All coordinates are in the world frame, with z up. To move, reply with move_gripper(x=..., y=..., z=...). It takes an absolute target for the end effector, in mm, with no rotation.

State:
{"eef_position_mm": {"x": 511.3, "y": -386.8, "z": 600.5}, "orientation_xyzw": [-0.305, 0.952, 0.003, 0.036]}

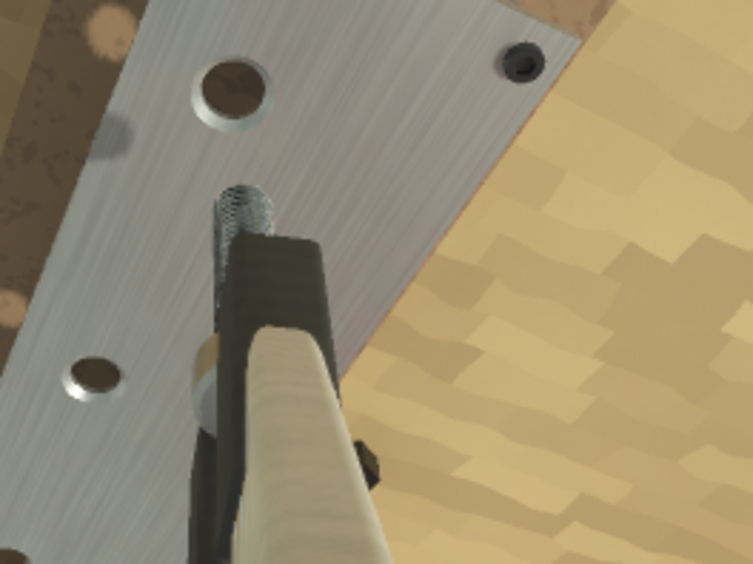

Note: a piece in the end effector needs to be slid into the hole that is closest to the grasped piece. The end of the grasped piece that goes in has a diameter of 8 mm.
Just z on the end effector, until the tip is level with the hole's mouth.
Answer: move_gripper(x=511.3, y=-386.8, z=579.2)
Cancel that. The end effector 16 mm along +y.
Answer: move_gripper(x=511.3, y=-370.8, z=600.5)
